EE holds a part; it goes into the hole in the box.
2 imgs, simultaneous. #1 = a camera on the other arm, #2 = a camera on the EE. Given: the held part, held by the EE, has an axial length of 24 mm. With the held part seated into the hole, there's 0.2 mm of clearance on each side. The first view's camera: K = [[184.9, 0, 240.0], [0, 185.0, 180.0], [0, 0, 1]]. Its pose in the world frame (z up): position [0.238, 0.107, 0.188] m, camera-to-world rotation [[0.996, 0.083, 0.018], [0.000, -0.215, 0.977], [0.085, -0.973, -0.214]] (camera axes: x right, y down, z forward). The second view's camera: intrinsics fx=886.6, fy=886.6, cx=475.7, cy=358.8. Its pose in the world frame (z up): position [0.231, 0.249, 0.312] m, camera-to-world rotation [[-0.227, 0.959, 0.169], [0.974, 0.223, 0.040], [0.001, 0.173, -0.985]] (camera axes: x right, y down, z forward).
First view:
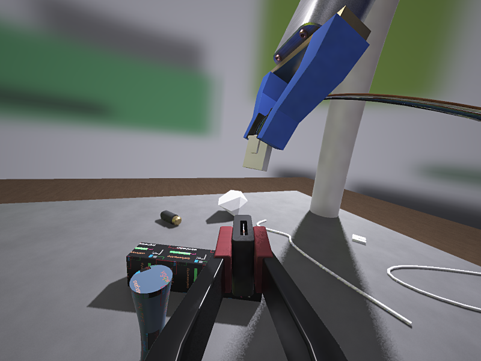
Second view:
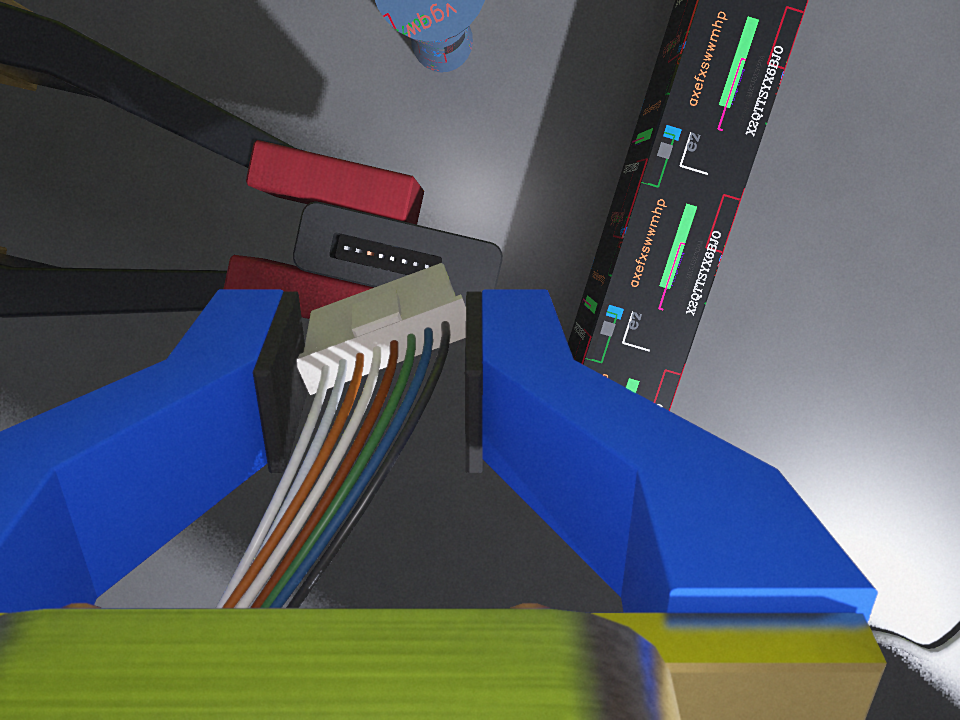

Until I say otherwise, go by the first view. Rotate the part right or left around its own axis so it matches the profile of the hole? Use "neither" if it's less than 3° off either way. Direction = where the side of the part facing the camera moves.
Left
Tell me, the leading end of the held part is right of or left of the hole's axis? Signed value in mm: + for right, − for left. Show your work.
Leading end at (253, 169), hole at (243, 227)
Gap along the axis ≈ 42.9 mm
Pushed straight in, it lands at (253, 224)
Its miss has a component of 9.3 px right
Scale that way ≈ 1.33 px/mm
Offset = 9.3 / 1.33 = 7.0 mm
=> 7.0
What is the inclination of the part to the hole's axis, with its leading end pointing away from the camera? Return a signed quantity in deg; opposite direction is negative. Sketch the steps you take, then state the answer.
If it were straight, the part would be seen about 81° from end-on
It's seen about 91° from end-on
Its tail end leans 91 - 81 = 10° away from the camera, so its leading end points towards the camera
=> -10
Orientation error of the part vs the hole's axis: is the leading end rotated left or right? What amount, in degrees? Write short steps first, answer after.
Leading end at (253, 169)
10 mm back along its center line: (257, 155)
If it were straight, that would be at (254, 155)
The difference has a component of 2.9 px right
At about 1.41 px/mm, that's 2.9 / 1.41 = 2.1 mm
Its tail end leans asin(2.1 / 10) = 12° that way, so its leading end points left
=> Left, 12°
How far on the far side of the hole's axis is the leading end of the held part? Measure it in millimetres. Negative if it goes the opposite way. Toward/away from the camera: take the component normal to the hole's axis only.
4.7
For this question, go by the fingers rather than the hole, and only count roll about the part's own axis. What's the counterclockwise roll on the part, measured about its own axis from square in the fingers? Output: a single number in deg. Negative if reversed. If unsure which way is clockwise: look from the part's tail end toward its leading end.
19
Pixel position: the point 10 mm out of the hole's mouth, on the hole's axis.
(243, 214)
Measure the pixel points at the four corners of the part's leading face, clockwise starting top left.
(242, 166), (261, 170), (267, 171), (247, 167)
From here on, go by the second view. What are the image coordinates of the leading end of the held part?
(381, 300)
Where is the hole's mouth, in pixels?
(385, 257)
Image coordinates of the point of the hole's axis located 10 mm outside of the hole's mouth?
(381, 255)
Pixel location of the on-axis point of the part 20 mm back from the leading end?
(385, 338)
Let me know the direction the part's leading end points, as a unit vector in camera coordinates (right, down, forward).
[-0.12, -0.33, 0.94]
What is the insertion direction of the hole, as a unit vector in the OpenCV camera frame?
[-0.02, -0.09, 1.00]
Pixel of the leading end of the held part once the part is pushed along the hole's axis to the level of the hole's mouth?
(398, 295)
